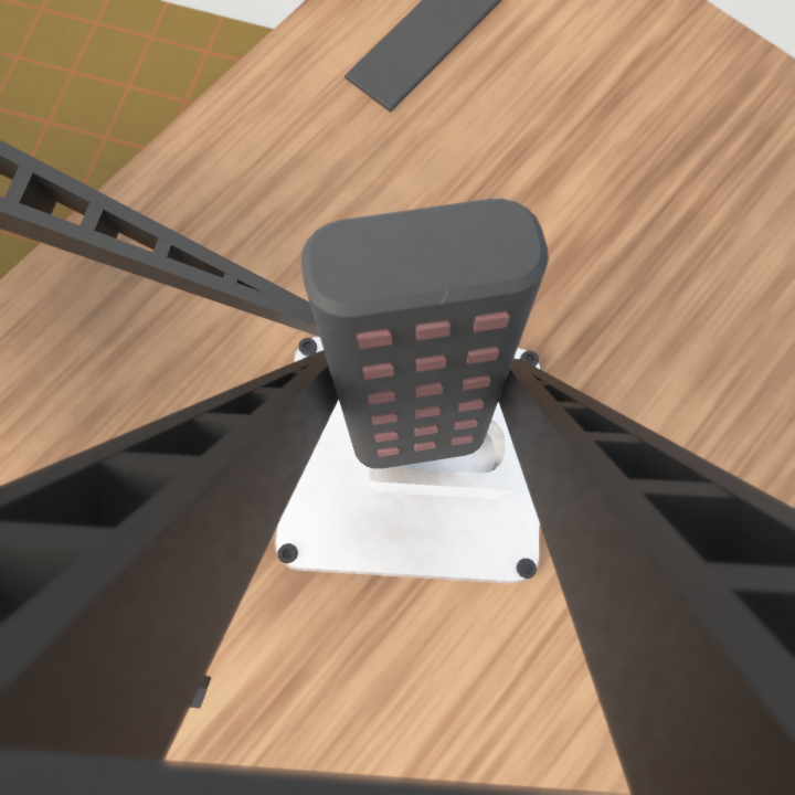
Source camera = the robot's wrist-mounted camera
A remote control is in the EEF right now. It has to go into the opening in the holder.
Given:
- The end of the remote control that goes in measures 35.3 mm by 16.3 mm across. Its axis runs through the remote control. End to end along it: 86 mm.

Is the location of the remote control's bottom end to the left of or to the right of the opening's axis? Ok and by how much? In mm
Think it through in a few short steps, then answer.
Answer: Leading end at (418, 434), opening at (445, 442)
Gap along the axis ≈ 25.4 mm
Pushed straight in, it lands at (415, 448)
Its miss has a component of 30.3 px to the left
Scale that way ≈ 3.26 px/mm
Offset = 30.3 / 3.26 = 9.3 mm
Answer: 9.3 mm left
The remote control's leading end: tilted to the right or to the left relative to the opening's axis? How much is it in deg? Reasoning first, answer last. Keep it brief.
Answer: Leading end at (418, 434)
50 mm back along its center line: (421, 355)
If it were straight, that would be at (427, 388)
The difference has a component of 5.6 px to the left
At about 5.2 px/mm, that's 5.6 / 5.2 = 1.1 mm
Its top leans asin(1.1 / 50) = 1° that way, so its leading end points to the right
Answer: 1° right
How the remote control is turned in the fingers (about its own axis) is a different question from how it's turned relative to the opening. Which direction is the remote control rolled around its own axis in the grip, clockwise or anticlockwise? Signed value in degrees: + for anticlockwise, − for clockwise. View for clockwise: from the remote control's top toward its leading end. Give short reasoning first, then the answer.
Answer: Across its leading end, its midline runs from (358, 443) to (478, 425)
Square in the fingers, that would run from (357, 431) to (479, 437)
So it's rolled about 12° anticlockwise
Answer: 12
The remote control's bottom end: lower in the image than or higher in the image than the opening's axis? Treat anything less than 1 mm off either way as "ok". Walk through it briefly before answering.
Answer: Leading end at (418, 434), opening at (445, 442)
Gap along the axis ≈ 25.4 mm
Pushed straight in, it lands at (415, 448)
Its miss has a component of 6.1 px toward the bottom of the picture
Scale that way ≈ 3.23 px/mm
Offset = 6.1 / 3.23 = 1.9 mm
Answer: Lower
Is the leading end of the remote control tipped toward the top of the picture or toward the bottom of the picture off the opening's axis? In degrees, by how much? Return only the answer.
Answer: 8° down
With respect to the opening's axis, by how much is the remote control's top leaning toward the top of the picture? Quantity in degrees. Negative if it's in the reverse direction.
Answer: 8
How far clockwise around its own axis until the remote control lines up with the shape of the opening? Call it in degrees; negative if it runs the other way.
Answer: 12
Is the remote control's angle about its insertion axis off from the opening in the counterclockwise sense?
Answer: Yes.
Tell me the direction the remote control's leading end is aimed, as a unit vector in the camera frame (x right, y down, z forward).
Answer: [0.02, 0.36, 0.93]
